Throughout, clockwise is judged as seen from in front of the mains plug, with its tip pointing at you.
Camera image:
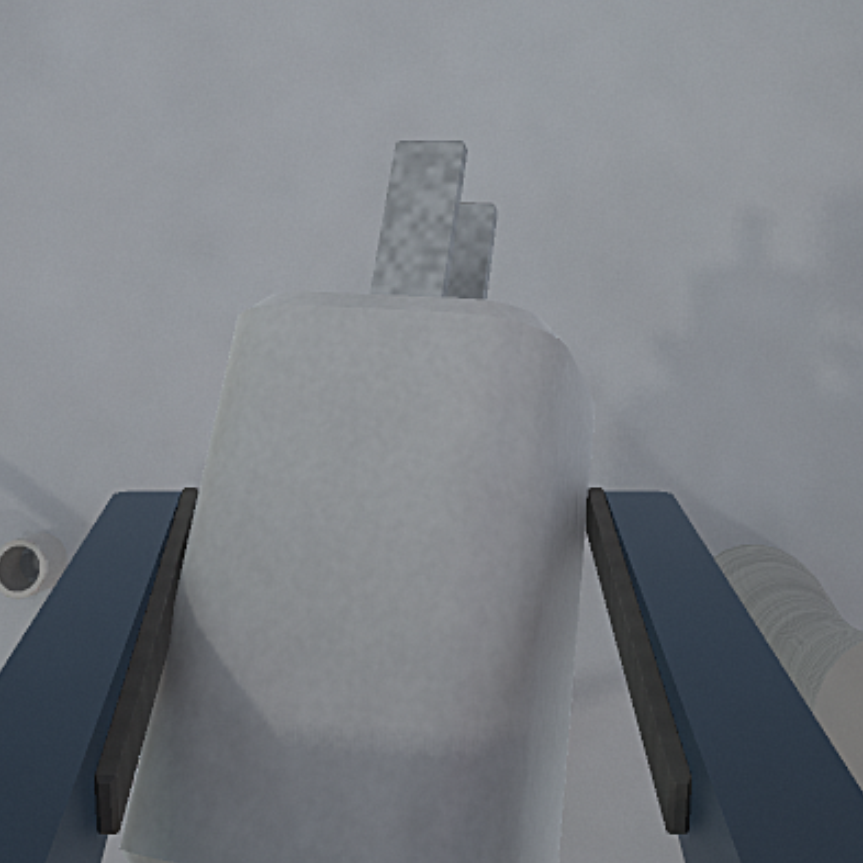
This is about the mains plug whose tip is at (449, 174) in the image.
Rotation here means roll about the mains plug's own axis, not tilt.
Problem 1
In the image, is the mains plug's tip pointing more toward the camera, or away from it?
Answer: Away

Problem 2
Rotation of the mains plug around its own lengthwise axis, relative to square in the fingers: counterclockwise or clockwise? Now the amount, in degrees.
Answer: 16 deg clockwise
